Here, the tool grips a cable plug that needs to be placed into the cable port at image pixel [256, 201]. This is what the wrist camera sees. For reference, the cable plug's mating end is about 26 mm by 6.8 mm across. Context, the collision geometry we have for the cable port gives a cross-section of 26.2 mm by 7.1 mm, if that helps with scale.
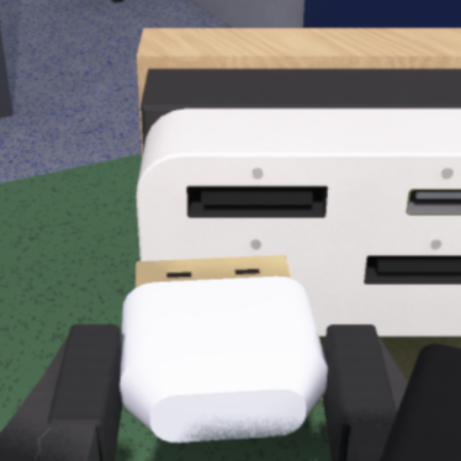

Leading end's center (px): (211, 273)
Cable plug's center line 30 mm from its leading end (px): (226, 394)
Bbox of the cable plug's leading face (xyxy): [135, 253, 286, 292]
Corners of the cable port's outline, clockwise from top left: (186, 185), (328, 185), (326, 218), (187, 218)
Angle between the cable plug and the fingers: 5°
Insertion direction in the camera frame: [0.00, -0.52, 0.85]
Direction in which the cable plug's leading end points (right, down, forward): [-0.08, -0.52, 0.85]
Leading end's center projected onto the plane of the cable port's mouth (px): (212, 227)
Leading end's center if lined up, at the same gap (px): (260, 246)
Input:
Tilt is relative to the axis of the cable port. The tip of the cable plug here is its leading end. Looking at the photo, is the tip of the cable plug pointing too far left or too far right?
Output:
It's pointing too far left.
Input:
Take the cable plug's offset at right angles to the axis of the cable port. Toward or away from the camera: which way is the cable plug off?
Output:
Away from the camera
